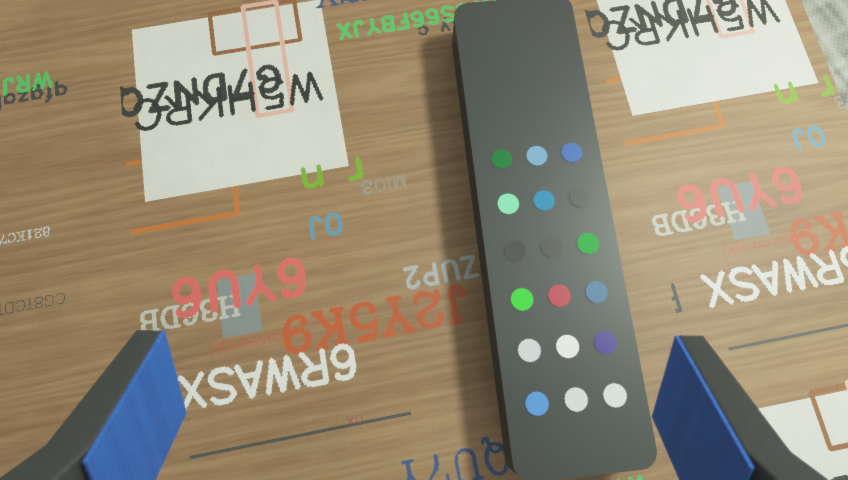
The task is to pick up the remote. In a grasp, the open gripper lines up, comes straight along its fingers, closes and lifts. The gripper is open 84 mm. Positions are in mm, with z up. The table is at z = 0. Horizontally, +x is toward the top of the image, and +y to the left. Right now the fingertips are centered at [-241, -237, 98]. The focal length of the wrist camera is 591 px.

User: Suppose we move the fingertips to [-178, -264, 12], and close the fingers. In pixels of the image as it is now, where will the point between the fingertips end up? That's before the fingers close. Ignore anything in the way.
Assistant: [497, 192]

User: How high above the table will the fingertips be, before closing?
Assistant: 12 mm

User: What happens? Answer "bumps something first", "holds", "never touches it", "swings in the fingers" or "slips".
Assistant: holds
